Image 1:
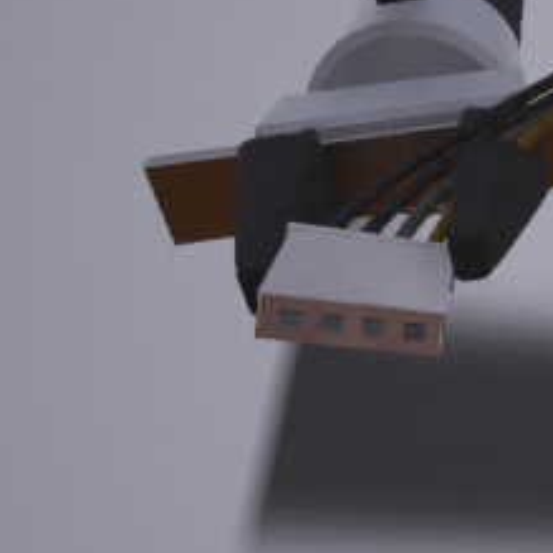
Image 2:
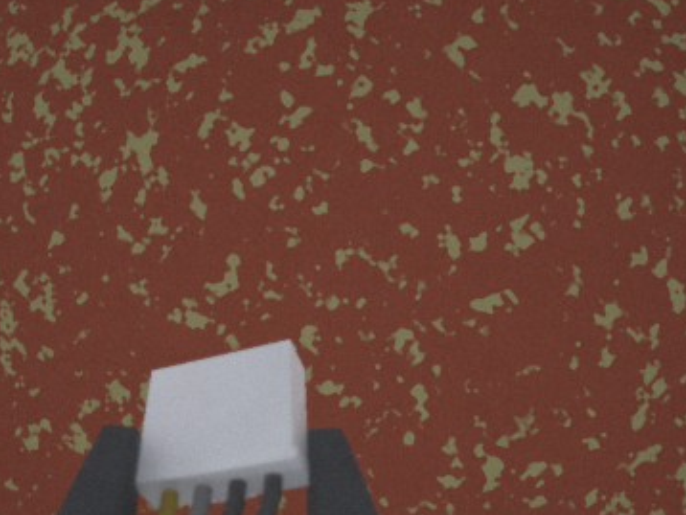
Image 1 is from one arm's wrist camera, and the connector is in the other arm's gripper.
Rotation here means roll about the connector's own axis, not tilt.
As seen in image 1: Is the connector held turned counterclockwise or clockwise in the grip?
Clockwise
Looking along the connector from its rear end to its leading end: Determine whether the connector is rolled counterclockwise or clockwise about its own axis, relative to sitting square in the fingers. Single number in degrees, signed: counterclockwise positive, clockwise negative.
19.9
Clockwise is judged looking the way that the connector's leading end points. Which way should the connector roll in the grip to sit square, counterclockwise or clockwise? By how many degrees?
19.9 degrees clockwise
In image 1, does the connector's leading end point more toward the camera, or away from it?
Toward
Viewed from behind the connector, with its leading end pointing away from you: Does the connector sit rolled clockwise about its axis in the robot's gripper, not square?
No
